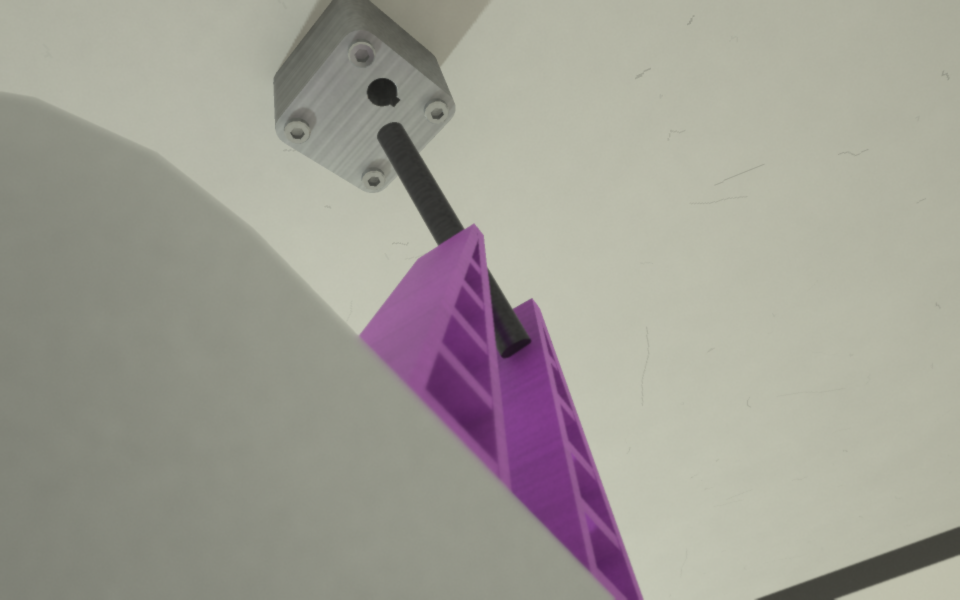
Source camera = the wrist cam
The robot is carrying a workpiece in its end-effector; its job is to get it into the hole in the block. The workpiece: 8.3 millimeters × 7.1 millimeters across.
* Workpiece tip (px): (390, 133)
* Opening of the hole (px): (382, 92)
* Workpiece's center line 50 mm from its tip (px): (483, 292)
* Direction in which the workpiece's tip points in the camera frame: [-0.46, -0.79, 0.41]
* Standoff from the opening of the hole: 19.2 mm
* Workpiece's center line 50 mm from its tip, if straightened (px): (426, 268)
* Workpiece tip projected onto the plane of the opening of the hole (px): (380, 95)
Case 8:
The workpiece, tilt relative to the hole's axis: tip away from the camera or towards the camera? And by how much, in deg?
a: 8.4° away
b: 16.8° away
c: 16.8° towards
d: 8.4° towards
c
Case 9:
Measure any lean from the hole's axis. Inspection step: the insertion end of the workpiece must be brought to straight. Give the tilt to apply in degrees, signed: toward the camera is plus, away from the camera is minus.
-16.8°
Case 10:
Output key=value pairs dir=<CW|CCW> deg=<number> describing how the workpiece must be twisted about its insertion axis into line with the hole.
dir=CCW deg=11.3
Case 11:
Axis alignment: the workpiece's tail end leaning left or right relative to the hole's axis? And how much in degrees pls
Right, 12.1°
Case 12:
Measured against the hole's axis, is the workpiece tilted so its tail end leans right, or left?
Right
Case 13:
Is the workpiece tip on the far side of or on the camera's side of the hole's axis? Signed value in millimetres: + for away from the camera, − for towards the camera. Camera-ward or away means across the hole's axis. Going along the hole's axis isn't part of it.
0.6
